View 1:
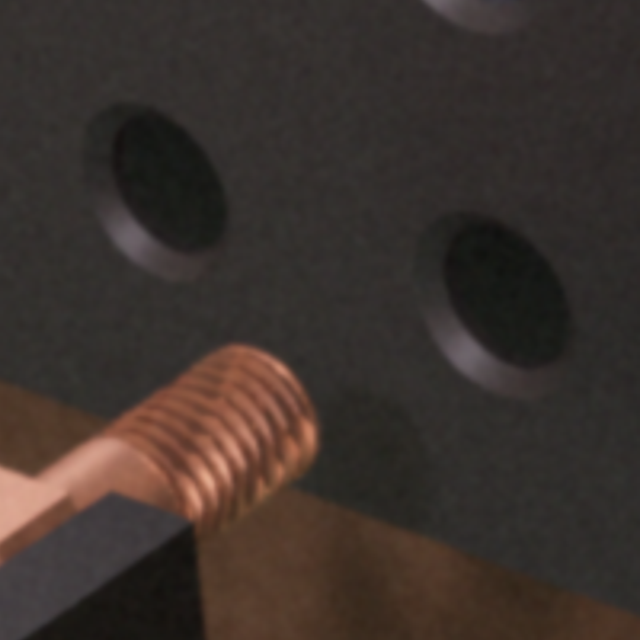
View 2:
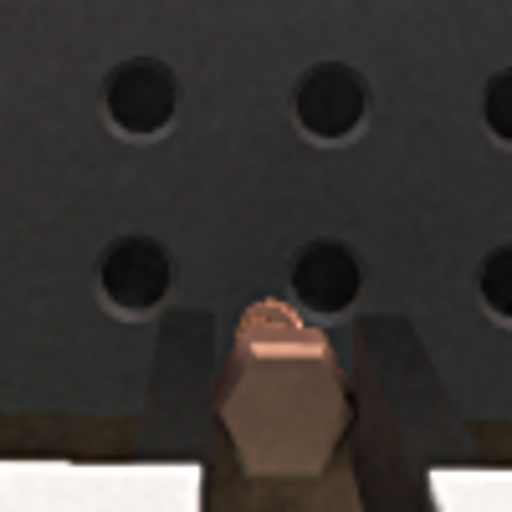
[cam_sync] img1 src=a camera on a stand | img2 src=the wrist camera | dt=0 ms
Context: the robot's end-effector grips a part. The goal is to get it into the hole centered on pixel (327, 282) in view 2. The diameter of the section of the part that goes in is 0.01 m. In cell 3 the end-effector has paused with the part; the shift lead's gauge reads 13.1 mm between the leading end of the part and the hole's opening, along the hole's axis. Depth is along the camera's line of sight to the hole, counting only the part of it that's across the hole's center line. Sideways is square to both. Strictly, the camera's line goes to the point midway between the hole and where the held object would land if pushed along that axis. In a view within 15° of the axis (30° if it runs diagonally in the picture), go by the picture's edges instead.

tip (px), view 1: (263, 409)
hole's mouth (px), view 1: (493, 305)
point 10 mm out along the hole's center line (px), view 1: (397, 371)
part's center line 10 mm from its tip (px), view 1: (166, 478)
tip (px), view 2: (270, 333)
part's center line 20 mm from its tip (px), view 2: (279, 380)
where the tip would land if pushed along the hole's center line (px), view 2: (267, 308)
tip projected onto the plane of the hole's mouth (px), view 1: (390, 323)
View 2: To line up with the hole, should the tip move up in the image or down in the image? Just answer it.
up
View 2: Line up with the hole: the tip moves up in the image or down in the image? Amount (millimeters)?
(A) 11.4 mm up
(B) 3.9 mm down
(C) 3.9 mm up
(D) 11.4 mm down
C
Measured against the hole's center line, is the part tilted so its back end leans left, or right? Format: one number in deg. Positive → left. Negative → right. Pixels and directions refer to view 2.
-1.5
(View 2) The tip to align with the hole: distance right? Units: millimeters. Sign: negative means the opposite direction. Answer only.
9.2
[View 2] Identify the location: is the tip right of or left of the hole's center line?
left
